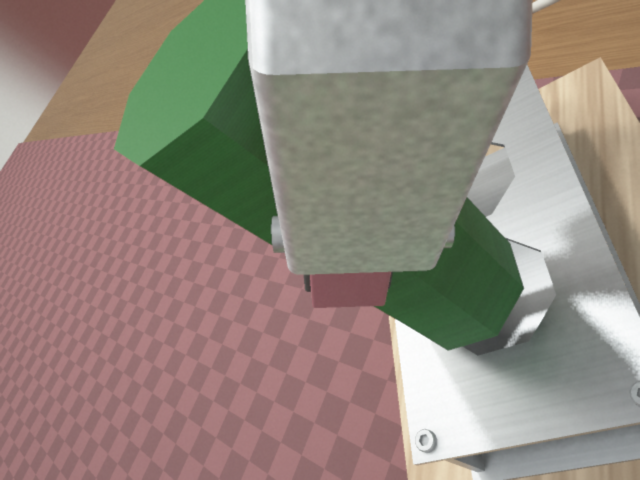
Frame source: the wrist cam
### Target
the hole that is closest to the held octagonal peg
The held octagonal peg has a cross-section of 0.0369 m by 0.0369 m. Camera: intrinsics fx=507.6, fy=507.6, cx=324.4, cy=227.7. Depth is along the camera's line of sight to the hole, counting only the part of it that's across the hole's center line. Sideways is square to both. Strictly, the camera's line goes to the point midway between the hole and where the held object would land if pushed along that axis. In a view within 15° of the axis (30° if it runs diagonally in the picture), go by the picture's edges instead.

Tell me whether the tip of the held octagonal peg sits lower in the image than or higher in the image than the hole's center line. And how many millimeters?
lower, 4.9 mm
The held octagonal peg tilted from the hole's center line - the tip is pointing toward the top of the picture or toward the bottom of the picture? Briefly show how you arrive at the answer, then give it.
Tip at (459,286)
50 mm back along its center line: (365,212)
If it were straight, that would be at (369,206)
The difference has a component of 6.7 px toward the bottom of the picture
At about 4.14 px/mm, that's 6.7 / 4.14 = 1.6 mm
Its rear end leans asin(1.6 / 50) = 2° that way, so its tip points toward the top of the picture
Final answer: up
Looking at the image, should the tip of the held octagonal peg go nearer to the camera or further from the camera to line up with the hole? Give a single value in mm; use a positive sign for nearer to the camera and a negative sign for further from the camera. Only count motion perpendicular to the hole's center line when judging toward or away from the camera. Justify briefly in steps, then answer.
Tip at (459,286), hole at (488,292)
Gap along the axis ≈ 10.9 mm
Pushed straight in, it lands at (474,300)
Its miss has a component of 4.7 px further from the camera
Scale that way ≈ 2.8 px/mm
Offset = 4.7 / 2.8 = 1.7 mm
Final answer: 1.7
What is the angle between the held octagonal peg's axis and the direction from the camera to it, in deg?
34°
